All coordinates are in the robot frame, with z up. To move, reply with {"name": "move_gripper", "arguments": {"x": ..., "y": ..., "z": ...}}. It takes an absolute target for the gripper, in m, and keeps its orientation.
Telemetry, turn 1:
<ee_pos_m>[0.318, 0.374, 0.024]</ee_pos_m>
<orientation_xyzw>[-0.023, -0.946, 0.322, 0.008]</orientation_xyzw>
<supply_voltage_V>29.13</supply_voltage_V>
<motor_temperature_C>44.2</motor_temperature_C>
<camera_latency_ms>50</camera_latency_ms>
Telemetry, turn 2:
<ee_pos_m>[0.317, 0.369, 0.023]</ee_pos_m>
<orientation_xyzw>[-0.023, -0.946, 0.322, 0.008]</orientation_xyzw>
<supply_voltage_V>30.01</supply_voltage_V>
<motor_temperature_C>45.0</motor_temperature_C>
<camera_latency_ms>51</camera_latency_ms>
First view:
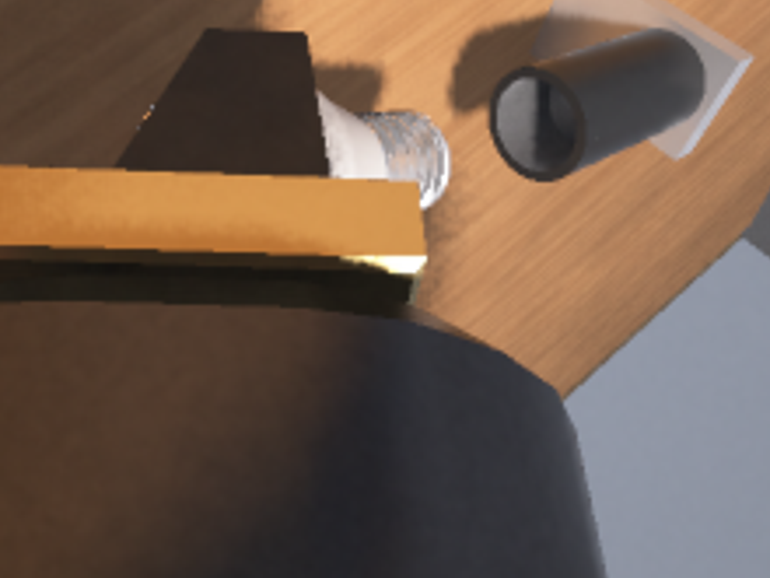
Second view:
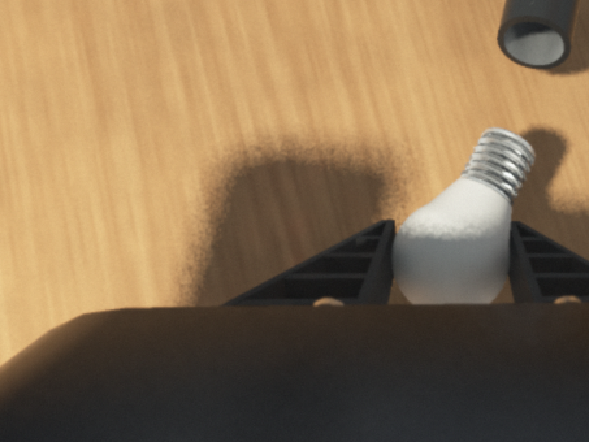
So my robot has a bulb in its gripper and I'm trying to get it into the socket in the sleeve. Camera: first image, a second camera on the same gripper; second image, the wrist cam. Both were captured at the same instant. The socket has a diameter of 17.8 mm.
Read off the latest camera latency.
51 ms
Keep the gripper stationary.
{"name": "move_gripper", "arguments": {"x": 0.317, "y": 0.369, "z": 0.023}}
